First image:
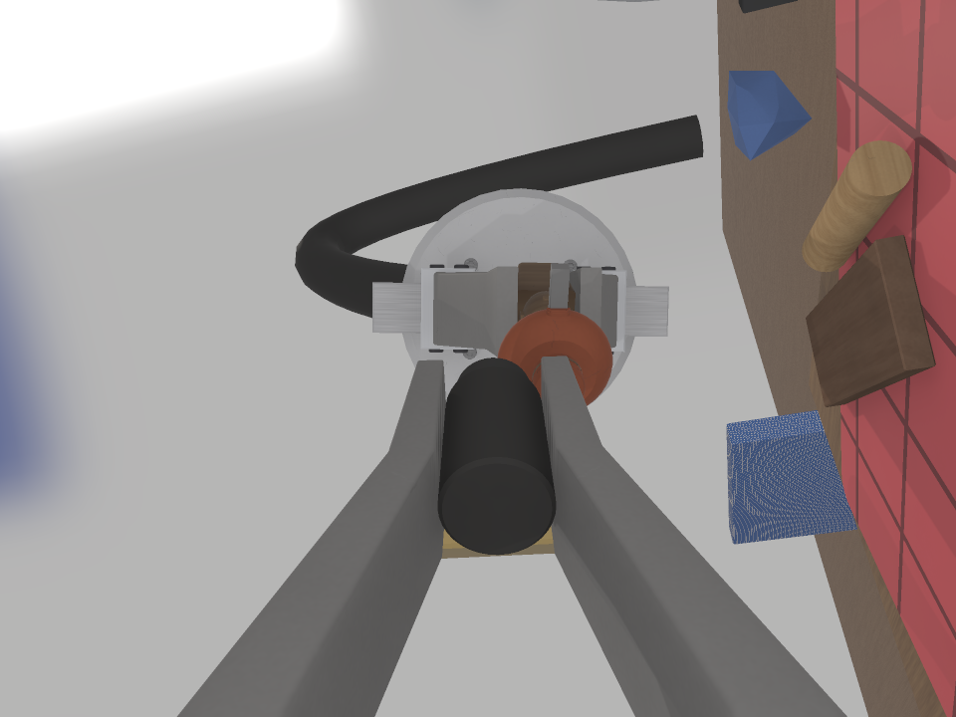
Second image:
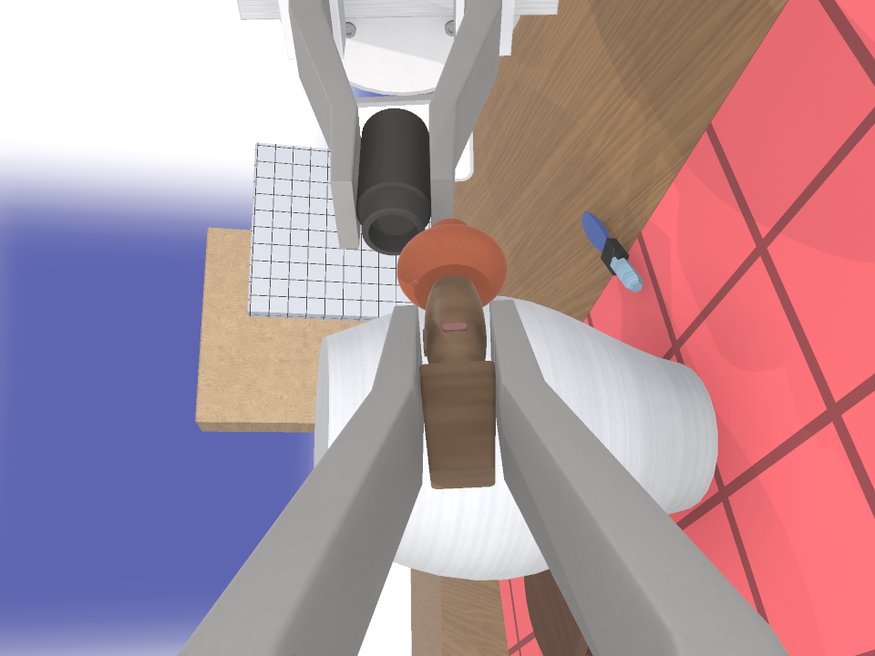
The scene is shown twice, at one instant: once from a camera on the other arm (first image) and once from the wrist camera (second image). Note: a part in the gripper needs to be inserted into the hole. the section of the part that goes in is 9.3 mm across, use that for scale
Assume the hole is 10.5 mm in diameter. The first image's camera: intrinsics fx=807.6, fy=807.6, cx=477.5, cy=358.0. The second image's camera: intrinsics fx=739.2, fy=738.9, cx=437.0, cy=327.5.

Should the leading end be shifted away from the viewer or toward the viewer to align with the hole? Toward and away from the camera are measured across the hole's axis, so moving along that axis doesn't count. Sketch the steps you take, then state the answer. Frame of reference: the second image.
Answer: Leading end at (450,234), hole at (393,233)
Gap along the axis ≈ 2.1 mm
Pushed straight in, it lands at (449,227)
Its miss has a component of 5.3 px toward the viewer
Scale that way ≈ 3.62 px/mm
Offset = 5.3 / 3.62 = 1.5 mm
Answer: Away
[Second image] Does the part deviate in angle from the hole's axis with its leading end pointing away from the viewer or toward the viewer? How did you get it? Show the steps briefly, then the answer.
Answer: Leading end at (450,234)
50 mm back along its center line: (461,445)
If it were straight, that would be at (461,440)
The difference has a component of 5.1 px away from the viewer
At about 3.32 px/mm, that's 5.1 / 3.32 = 1.5 mm
Its rear end leans asin(1.5 / 50) = 2° that way, so its leading end points toward the viewer
Answer: Toward
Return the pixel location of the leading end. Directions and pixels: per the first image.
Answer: (559,390)
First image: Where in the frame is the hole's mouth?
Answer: (493,390)
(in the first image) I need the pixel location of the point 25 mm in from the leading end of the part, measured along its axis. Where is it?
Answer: (548,330)
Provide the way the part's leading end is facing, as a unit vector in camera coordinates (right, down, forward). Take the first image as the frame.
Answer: [0.00, 0.46, -0.89]
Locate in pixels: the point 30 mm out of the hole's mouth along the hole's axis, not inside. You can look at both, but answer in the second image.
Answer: (391,343)
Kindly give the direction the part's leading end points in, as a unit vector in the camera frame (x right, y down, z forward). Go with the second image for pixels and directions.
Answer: [-0.02, -0.77, 0.63]
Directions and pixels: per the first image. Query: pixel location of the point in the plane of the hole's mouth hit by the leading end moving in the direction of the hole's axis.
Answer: (560,395)
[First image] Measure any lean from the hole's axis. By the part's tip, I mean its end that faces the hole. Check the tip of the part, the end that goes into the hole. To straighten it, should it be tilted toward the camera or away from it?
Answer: Toward the camera
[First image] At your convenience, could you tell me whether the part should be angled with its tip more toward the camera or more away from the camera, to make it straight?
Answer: Toward
